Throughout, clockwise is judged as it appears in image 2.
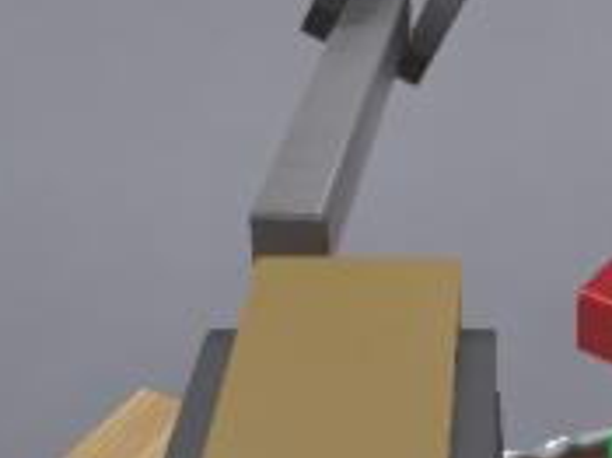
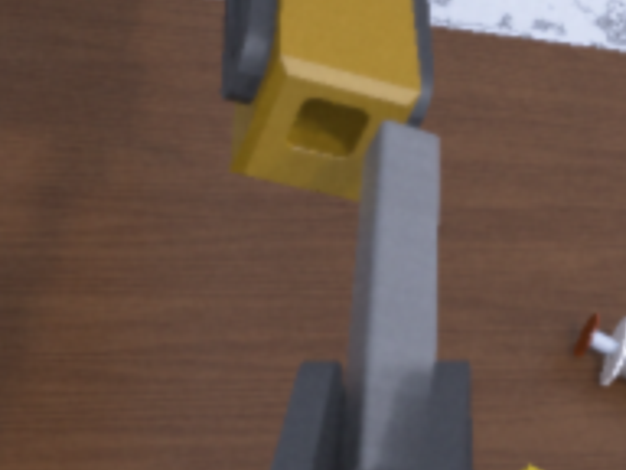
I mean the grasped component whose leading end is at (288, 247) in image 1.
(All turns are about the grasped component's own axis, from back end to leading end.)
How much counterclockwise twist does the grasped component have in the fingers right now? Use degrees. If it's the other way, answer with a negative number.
-25
